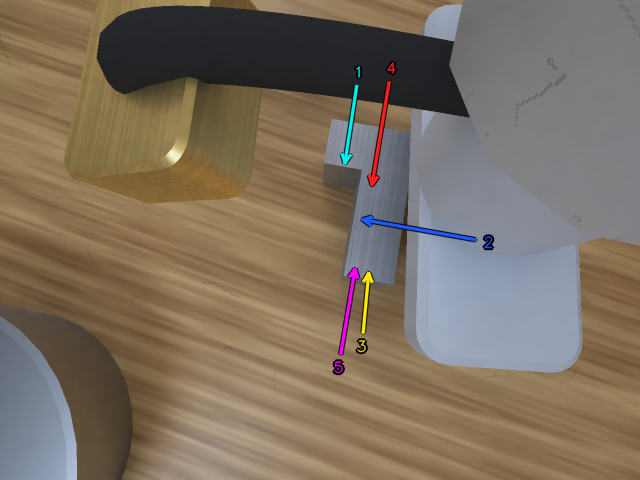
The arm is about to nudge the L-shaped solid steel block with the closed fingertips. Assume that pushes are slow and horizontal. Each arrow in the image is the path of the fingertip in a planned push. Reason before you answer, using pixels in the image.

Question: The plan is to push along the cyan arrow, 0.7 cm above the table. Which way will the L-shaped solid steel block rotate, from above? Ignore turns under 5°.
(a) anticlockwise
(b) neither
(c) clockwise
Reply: Center of mass: [369, 200]
Path: [356, 86] to [345, 162]
Looking along the push, its line passes 1.5 cm right of the center of mass.
Pushing on the right turns it counterclockwise.
Answer: a
